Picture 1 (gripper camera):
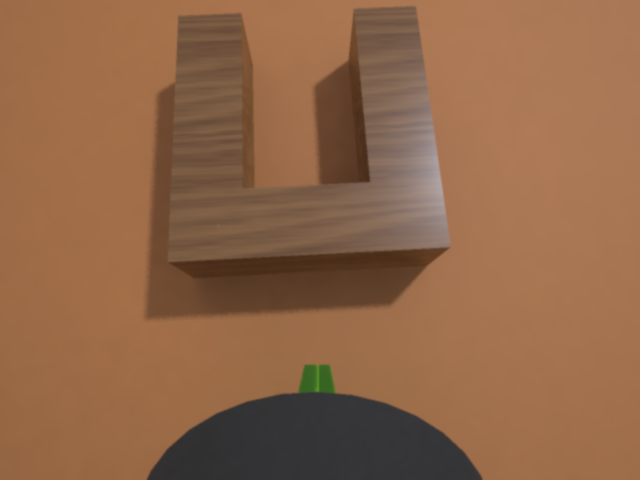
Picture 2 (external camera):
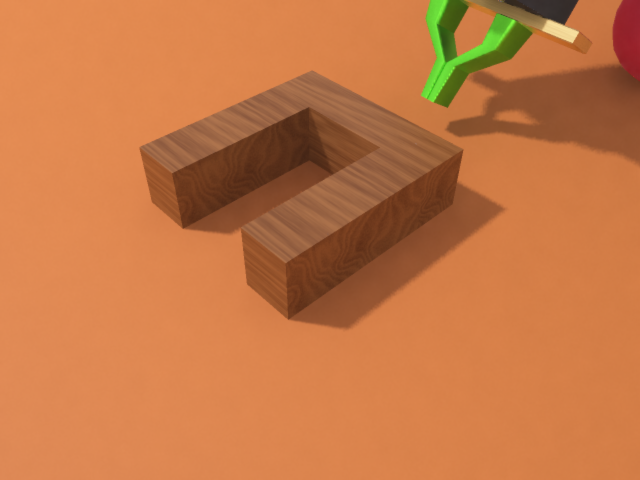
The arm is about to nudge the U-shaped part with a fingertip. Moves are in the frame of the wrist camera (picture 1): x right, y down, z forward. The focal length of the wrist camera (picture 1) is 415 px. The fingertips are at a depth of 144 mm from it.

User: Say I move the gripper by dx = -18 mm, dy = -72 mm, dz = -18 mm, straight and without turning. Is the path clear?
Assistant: Yes
